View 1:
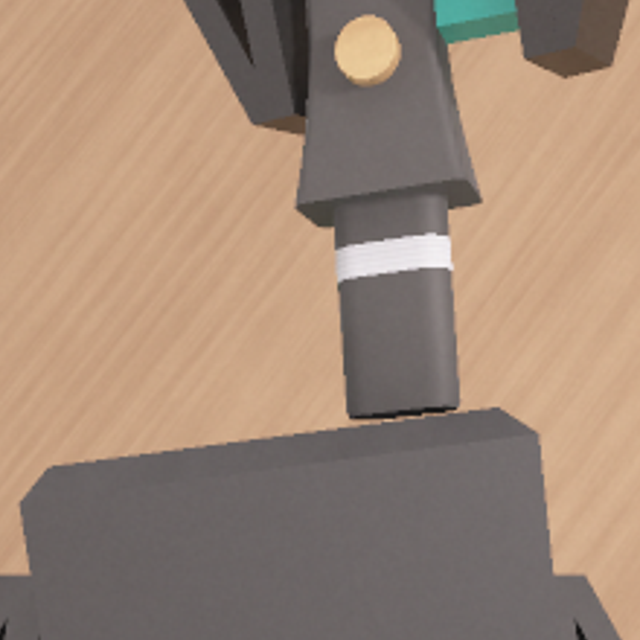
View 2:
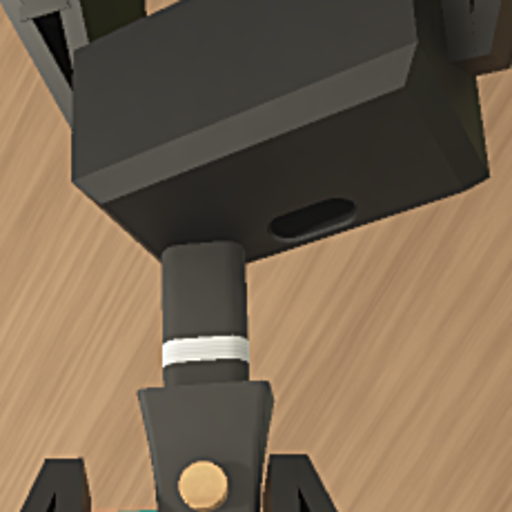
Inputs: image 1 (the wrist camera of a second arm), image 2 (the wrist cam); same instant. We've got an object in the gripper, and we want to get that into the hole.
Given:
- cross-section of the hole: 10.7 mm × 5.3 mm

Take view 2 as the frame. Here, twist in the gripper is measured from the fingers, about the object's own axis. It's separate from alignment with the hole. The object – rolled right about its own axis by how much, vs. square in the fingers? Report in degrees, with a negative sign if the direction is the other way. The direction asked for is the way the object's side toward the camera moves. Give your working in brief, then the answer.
Across its tip, its midline runs from (163, 255) to (242, 248)
Square in the fingers, that would run from (163, 252) to (242, 251)
So it's rolled about 9° left
Answer: -9
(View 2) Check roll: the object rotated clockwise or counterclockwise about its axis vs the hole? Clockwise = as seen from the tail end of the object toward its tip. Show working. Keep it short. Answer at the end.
Across its tip, its midline runs from (163, 255) to (242, 248)
Matched to the hole, that would run from (168, 261) to (238, 242)
So it's rolled about 21° clockwise
Answer: Clockwise
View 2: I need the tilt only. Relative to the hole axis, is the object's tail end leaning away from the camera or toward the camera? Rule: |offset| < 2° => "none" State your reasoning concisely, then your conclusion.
Tip at (203, 251)
30 mm back along its center line: (208, 488)
If it were straight, that would be at (209, 477)
The difference has a component of 13.0 px away from the camera
At about 3.27 px/mm, that's 13.0 / 3.27 = 4.0 mm
Its tail end leans asin(4.0 / 30) = 8° that way, so its tip points toward the camera
Answer: Away
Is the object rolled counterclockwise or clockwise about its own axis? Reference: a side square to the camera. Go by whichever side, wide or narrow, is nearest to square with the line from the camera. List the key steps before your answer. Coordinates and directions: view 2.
Across its tip, its midline runs from (163, 255) to (242, 248)
Square to the camera, that would run from (163, 253) to (242, 250)
So it's rolled about 7° counterclockwise
Answer: Counterclockwise
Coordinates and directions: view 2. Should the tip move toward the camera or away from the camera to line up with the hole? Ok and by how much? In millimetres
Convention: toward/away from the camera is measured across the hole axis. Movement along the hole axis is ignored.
Toward, 4.1 mm
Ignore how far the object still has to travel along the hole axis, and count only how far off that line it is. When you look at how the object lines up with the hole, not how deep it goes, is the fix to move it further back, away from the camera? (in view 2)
No
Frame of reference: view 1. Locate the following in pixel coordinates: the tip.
(403, 413)
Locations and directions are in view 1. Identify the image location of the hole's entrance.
(251, 439)
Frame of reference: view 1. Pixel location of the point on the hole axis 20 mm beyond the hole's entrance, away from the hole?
(221, 214)
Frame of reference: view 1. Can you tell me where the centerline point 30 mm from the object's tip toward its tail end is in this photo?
(380, 78)
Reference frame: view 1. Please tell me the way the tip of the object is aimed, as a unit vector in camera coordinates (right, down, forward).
[0.07, 1.00, 0.04]
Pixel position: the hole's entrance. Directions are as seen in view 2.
(312, 220)
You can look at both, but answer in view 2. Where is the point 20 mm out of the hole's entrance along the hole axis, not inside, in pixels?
(323, 371)
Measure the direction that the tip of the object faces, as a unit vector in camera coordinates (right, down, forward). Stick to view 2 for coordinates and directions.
[-0.02, -0.97, 0.23]
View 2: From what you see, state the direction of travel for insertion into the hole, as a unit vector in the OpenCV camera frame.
[-0.02, -0.94, 0.35]
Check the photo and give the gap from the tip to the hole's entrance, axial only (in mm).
0.5 mm
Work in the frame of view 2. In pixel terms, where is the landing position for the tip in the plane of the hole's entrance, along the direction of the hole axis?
(202, 248)
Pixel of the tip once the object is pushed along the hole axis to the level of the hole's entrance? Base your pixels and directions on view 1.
(404, 419)
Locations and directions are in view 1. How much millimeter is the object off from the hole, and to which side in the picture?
14.0 mm to the right
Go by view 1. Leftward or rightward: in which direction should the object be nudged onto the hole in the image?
Leftward
